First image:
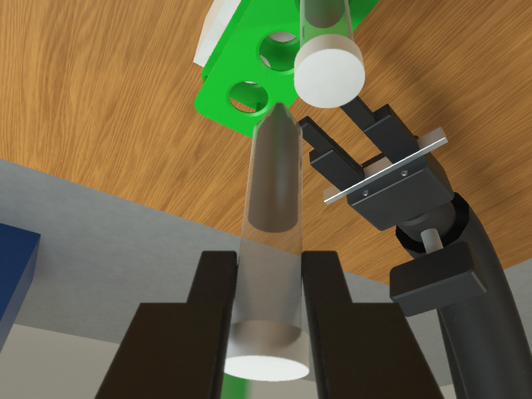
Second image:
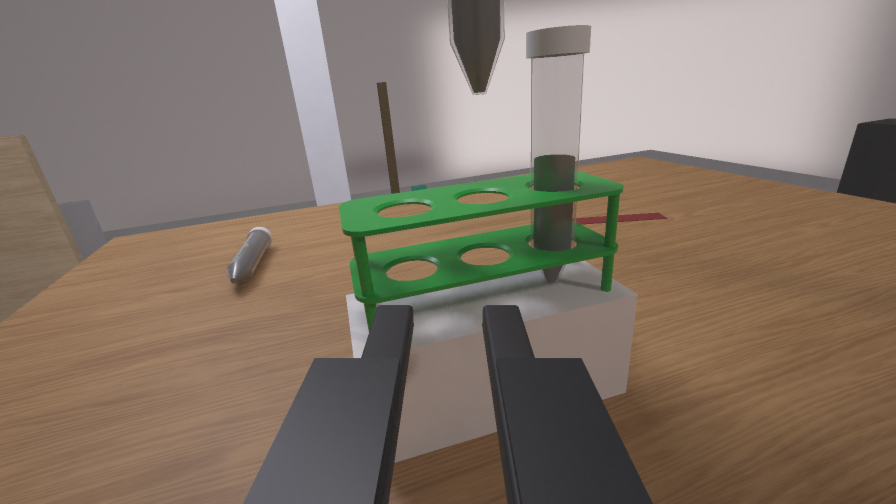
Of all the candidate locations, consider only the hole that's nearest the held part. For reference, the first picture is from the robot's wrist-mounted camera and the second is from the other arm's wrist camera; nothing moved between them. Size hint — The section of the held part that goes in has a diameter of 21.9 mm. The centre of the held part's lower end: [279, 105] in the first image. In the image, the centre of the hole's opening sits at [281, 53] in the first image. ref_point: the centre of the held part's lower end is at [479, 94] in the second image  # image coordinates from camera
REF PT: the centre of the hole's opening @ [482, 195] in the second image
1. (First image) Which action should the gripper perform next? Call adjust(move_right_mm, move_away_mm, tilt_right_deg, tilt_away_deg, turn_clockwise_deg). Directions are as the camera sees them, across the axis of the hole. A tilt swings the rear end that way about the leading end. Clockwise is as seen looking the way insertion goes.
adjust(-0.5, 0.2, 0, 1, 0)
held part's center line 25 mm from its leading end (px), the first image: [277, 143]
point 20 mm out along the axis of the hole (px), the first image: [280, 76]
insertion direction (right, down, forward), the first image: [0.05, -0.80, 0.60]
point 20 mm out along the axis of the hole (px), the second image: [480, 151]
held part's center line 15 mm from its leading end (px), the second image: [477, 54]
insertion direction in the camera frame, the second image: [0.08, 0.92, 0.39]
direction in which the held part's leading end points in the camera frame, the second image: [0.07, 0.92, 0.38]
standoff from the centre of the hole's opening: 43 mm
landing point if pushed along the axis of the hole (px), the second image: [483, 195]
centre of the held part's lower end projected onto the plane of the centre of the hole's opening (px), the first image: [282, 53]
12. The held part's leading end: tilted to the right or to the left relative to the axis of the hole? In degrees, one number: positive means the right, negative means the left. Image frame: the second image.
0
